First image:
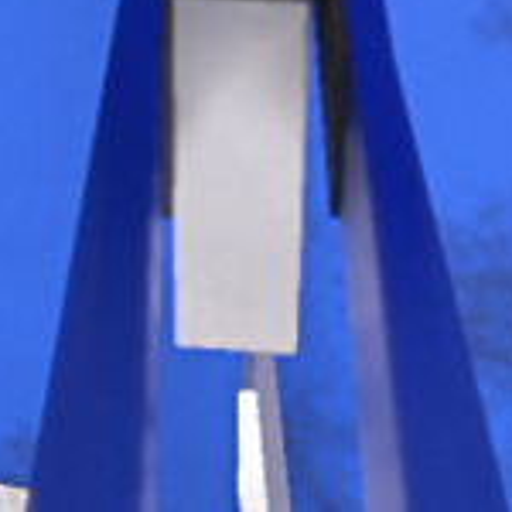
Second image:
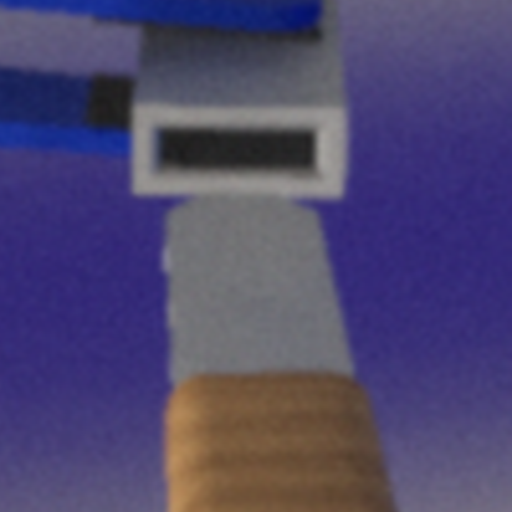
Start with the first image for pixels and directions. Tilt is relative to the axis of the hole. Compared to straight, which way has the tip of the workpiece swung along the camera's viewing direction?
Toward the camera

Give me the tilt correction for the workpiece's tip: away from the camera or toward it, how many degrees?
Away from the camera, 2°

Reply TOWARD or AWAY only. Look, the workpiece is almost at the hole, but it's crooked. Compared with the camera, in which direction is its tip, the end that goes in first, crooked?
TOWARD

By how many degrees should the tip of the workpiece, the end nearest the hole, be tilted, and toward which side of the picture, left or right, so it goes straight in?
5° to the right

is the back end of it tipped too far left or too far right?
right

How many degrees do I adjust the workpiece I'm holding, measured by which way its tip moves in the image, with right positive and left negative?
5°
